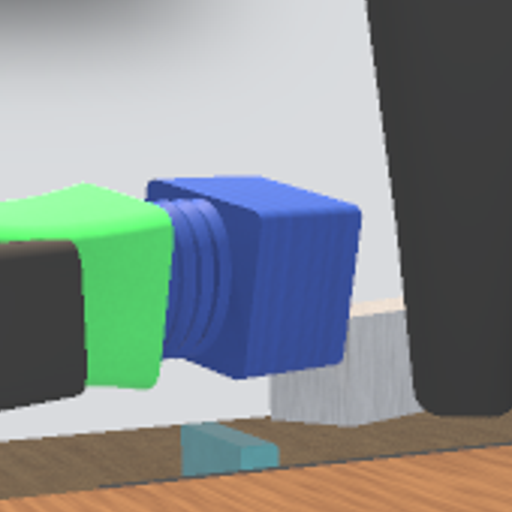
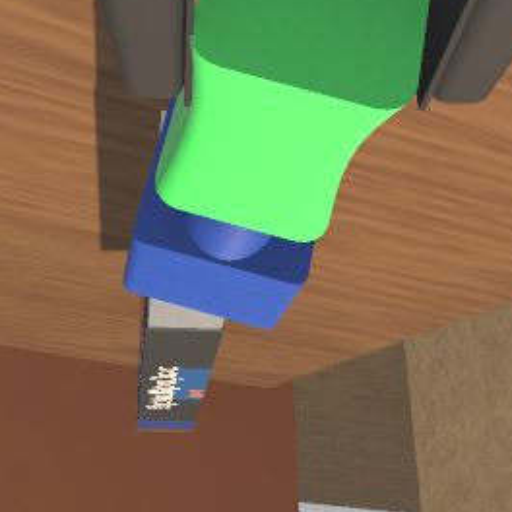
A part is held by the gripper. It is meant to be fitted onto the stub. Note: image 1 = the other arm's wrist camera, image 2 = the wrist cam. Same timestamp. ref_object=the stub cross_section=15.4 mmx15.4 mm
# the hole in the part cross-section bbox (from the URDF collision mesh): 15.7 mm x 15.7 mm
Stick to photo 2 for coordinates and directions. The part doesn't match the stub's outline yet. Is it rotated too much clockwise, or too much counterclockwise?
It's rotated too much clockwise.

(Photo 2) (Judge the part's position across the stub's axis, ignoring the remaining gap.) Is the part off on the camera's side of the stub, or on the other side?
the camera's side
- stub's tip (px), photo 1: [308, 369]
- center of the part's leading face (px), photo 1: [296, 268]
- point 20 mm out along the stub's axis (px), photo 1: [212, 386]
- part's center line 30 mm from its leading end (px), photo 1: [132, 284]
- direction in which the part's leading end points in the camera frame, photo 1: [0.69, -0.13, 0.71]
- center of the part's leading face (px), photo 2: [214, 239]
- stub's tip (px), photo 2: [209, 155]
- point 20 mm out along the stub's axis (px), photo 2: [221, 90]
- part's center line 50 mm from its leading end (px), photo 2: [287, 59]
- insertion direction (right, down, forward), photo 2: [-0.04, 0.49, 0.87]
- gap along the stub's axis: 1.4 mm
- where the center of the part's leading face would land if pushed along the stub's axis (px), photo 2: [213, 242]
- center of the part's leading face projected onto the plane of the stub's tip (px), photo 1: [302, 268]

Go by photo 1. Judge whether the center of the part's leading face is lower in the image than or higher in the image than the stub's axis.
higher

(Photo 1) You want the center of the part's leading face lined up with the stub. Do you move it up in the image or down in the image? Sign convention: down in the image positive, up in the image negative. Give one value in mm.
14.4

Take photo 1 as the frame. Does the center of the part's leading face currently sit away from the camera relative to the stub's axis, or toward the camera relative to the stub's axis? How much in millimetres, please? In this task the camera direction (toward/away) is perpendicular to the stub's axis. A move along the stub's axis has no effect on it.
toward, 1.4 mm

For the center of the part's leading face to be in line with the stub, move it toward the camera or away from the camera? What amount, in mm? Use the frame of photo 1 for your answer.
away, 1.4 mm
